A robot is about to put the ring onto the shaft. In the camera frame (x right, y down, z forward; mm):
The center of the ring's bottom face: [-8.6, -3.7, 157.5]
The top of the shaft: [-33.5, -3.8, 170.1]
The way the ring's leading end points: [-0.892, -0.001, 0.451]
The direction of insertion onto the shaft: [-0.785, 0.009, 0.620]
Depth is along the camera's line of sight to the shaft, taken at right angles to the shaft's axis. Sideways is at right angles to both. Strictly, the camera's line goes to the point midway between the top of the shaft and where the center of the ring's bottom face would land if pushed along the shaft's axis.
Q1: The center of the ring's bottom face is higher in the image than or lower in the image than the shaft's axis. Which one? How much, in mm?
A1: 1 mm lower
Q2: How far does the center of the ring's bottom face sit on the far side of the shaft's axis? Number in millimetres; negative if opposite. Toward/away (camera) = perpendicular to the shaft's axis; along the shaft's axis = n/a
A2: +6
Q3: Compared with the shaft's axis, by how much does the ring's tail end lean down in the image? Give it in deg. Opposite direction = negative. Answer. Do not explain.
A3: +1.1
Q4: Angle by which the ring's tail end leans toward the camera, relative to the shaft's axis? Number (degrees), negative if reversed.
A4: -11.4
